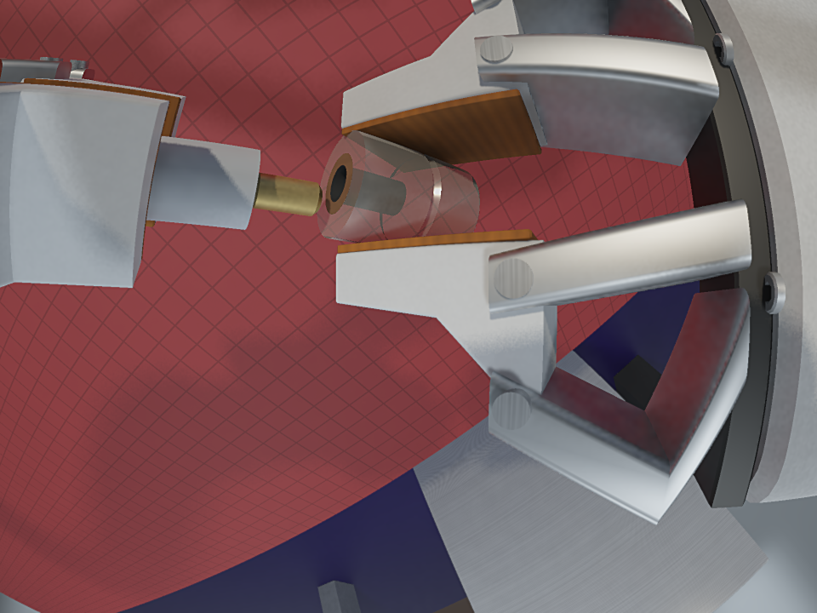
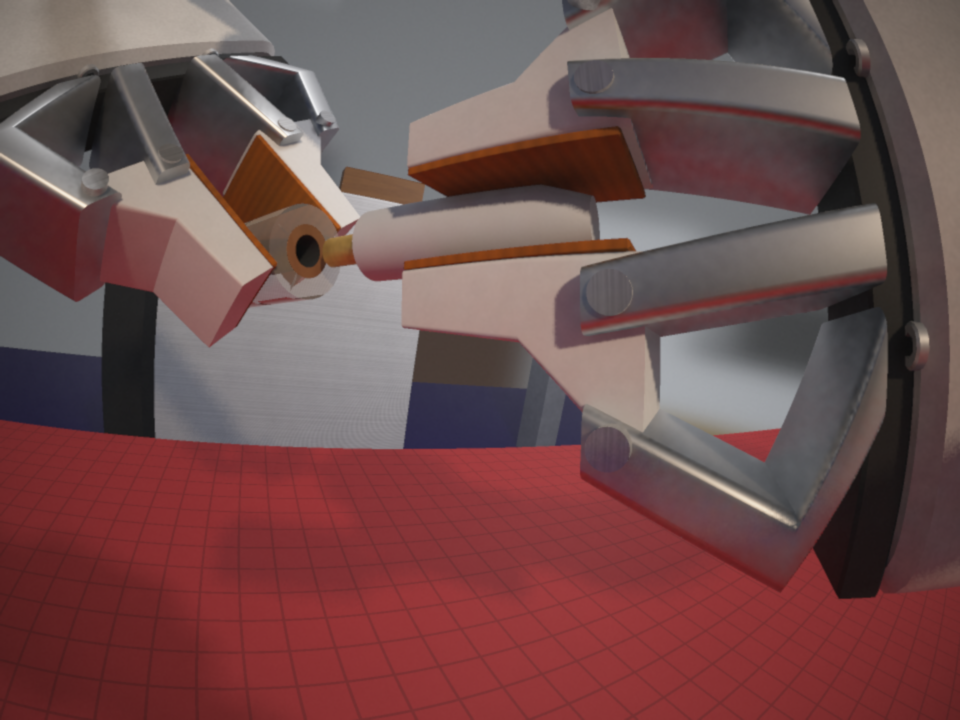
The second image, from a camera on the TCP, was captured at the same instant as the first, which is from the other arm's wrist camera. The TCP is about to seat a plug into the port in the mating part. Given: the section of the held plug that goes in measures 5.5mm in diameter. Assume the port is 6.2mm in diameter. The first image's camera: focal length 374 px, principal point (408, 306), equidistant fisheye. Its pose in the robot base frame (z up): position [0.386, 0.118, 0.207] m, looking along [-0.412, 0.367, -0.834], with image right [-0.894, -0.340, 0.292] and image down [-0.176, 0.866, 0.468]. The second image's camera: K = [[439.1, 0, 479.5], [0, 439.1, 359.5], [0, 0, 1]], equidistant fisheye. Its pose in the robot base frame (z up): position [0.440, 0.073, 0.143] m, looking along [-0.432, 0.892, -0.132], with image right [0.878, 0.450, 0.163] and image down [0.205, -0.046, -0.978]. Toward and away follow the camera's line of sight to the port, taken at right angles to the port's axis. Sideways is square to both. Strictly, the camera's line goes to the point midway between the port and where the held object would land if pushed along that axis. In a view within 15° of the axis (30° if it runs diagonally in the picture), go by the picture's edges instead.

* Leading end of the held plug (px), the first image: (318, 200)
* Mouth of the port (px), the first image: (338, 183)
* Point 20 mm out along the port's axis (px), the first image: (214, 157)
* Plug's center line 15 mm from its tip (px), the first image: (225, 186)
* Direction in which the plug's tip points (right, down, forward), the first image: [0.84, 0.06, 0.54]
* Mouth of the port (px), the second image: (307, 251)
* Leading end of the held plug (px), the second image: (329, 253)
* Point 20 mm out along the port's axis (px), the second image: (392, 233)
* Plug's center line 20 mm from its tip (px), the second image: (419, 240)
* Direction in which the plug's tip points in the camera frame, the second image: [-0.91, -0.03, 0.41]
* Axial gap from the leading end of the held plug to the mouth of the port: 2 mm
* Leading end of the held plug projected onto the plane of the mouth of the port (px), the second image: (321, 255)
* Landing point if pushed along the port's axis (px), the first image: (331, 203)
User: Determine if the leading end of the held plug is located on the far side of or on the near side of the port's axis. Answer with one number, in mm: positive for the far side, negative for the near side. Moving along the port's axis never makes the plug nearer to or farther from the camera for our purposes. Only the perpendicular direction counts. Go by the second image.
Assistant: 3
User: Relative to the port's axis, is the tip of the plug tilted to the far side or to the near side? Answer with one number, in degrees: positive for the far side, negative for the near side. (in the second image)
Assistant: -2
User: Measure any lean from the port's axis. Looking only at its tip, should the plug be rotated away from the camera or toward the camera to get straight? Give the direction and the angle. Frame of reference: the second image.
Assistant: Away from the camera, 2°
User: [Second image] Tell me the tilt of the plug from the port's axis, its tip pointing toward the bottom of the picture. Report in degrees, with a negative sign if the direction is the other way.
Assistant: -2
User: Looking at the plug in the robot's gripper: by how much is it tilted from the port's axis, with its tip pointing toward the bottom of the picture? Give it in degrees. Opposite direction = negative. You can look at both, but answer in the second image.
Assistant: -2
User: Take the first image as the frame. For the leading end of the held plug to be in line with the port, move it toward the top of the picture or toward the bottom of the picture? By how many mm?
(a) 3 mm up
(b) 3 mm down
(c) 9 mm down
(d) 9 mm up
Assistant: a
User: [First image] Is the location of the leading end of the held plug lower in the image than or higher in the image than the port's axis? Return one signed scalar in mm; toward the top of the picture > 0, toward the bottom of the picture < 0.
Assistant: -3
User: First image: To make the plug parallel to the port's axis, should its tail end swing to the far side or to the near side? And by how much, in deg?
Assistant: 1° to the near side
